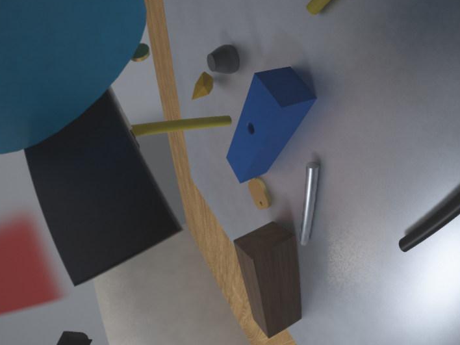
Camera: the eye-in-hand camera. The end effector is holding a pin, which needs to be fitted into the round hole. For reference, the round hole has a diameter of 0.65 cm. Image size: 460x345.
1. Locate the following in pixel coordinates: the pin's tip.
x=229, y=120

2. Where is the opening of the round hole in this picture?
x=250, y=127

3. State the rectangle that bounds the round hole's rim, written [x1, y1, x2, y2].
[247, 122, 253, 133]

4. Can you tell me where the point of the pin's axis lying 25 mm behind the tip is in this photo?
x=185, y=124

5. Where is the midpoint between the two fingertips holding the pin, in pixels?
x=113, y=139

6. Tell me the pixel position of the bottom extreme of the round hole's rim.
x=252, y=133

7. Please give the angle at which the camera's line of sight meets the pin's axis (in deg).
61

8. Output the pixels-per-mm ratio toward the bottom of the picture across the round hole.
1.9

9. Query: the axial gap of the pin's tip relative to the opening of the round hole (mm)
9.3

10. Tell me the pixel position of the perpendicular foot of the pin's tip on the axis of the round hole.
x=235, y=132

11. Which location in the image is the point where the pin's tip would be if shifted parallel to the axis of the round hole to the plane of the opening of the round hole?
x=244, y=116

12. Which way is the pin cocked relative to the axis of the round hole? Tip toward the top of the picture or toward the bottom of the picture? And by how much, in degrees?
11 deg down

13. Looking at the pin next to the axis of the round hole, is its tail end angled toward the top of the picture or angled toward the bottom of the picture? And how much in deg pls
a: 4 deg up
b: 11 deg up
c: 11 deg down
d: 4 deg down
b

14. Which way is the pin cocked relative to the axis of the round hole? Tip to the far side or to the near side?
far side

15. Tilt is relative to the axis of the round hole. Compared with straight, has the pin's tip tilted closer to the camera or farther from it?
Farther from the camera.

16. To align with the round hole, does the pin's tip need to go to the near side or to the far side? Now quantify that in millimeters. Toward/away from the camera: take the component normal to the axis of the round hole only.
2.2 mm to the near side

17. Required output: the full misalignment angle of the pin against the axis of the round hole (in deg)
12
